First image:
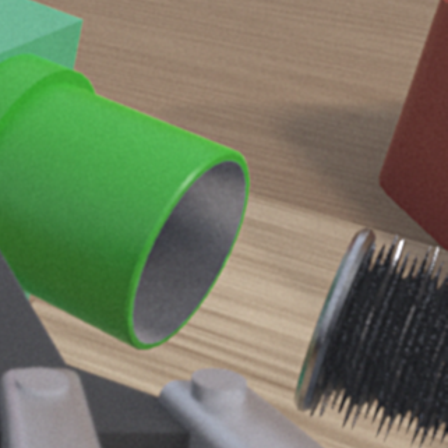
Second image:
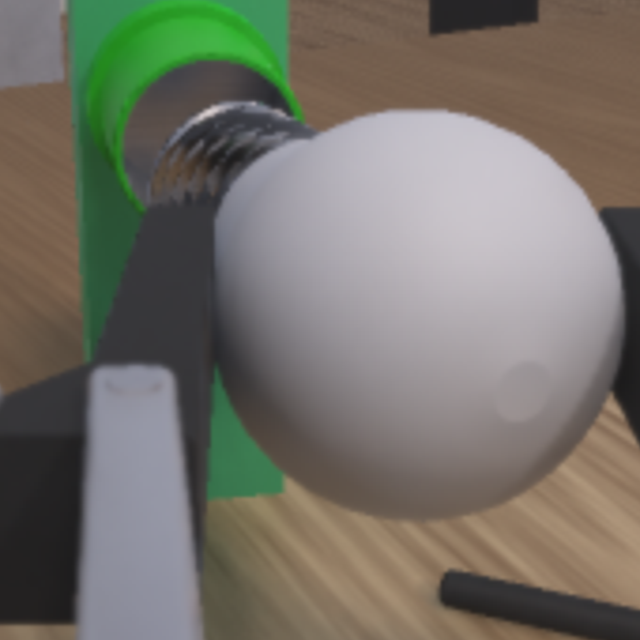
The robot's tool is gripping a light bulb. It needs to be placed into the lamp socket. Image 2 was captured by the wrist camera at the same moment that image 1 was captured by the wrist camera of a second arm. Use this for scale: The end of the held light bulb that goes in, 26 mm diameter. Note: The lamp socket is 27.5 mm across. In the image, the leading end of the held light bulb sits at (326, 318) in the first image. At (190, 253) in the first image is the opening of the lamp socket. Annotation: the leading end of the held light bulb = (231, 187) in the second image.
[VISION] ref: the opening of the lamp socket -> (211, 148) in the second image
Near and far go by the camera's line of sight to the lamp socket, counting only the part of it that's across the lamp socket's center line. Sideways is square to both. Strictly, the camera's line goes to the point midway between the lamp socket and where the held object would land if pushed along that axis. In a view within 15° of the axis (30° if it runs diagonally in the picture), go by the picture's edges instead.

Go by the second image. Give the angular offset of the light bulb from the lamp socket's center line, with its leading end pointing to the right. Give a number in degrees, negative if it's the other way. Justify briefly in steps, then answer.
Leading end at (231, 187)
50 mm back along its center line: (396, 303)
If it were straight, that would be at (302, 321)
The difference has a component of 92.8 px to the right
At about 9.12 px/mm, that's 92.8 / 9.12 = 10.2 mm
Its tail end leans asin(10.2 / 50) = 12° that way, so its leading end points to the left
=> -12
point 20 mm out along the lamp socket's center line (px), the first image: (326, 316)
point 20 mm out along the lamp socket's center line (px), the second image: (231, 186)
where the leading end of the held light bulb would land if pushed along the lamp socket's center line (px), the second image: (211, 149)
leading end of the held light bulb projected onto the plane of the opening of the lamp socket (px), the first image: (190, 255)
